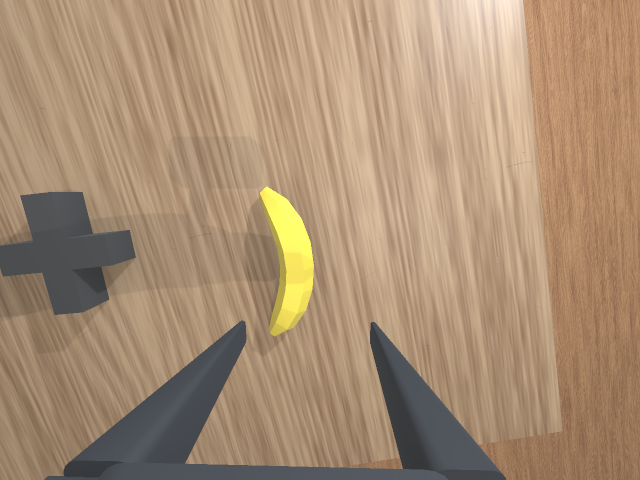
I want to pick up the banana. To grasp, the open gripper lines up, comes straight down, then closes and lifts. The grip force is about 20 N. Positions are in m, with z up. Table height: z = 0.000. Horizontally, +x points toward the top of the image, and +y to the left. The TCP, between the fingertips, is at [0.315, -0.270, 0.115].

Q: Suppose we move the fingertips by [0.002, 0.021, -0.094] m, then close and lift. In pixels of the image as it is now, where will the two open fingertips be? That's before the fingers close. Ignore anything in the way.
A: [253, 272] and [327, 273]

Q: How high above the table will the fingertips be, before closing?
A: 0.020 m

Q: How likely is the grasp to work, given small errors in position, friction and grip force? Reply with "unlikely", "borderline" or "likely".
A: borderline
